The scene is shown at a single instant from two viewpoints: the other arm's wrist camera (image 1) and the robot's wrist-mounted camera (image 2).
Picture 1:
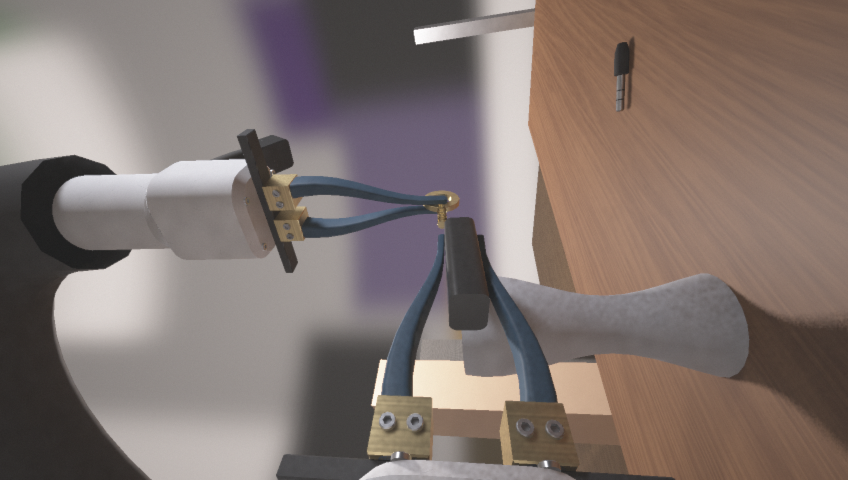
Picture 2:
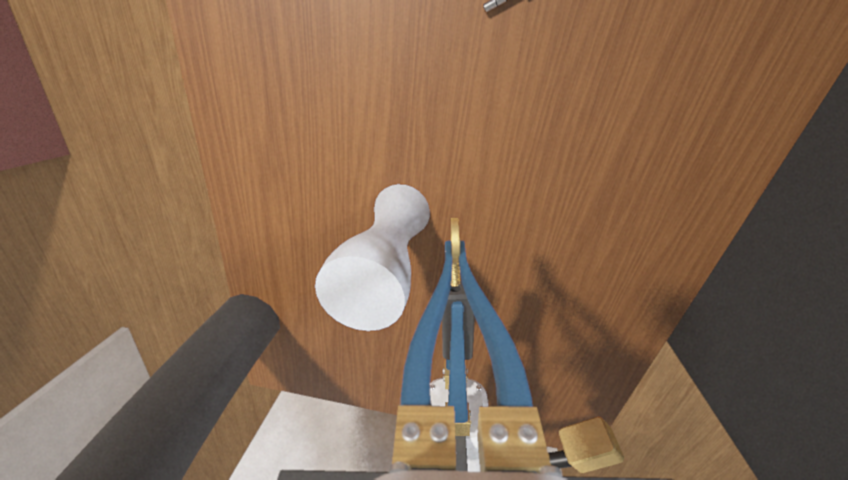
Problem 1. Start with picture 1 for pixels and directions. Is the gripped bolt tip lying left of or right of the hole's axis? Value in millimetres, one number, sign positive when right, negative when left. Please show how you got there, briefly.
Tip at (442, 224), hole at (459, 235)
Gap along the axis ≈ 12.0 mm
Pushed straight in, it lands at (443, 236)
Its miss has a component of 16.0 px left
Scale that way ≈ 1.74 px/mm
Offset = 16.0 / 1.74 = 9.2 mm
Answer: -9.2
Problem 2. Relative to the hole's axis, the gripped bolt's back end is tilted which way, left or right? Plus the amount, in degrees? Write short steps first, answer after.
Tip at (442, 224)
30 mm back along its center line: (441, 201)
If it were straight, that would be at (441, 201)
The difference has a component of 0.0 px left
At about 1.48 px/mm, that's 0.0 / 1.48 = 0.0 mm
Its back end leans asin(0.0 / 30) = 0° that way
Answer: 0°
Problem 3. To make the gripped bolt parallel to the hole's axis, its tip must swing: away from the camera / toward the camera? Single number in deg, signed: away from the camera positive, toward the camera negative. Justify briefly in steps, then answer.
Tip at (442, 224)
30 mm back along its center line: (441, 201)
If it were straight, that would be at (441, 201)
The difference has a component of 0.0 px away from the camera
At about 1.3 px/mm, that's 0.0 / 1.3 = 0.0 mm
Its back end leans asin(0.0 / 30) = 0° that way
Answer: 0
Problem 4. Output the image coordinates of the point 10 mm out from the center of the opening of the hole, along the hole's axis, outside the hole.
(457, 225)
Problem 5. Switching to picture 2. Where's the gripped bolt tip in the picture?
(454, 282)
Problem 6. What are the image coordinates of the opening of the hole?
(454, 287)
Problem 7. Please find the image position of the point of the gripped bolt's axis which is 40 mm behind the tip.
(455, 225)
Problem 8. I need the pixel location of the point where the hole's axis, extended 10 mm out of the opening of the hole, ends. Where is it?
(454, 275)
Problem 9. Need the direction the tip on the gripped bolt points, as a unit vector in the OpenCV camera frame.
[0.05, 0.83, 0.56]
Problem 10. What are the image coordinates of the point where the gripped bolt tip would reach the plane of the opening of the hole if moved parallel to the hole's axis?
(454, 297)
